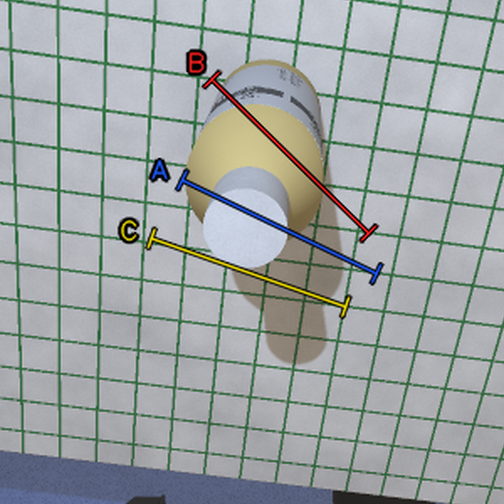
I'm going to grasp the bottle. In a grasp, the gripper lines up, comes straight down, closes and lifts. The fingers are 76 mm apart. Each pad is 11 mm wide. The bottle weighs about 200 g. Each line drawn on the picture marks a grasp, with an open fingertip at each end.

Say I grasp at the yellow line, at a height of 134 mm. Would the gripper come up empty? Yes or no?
Yes
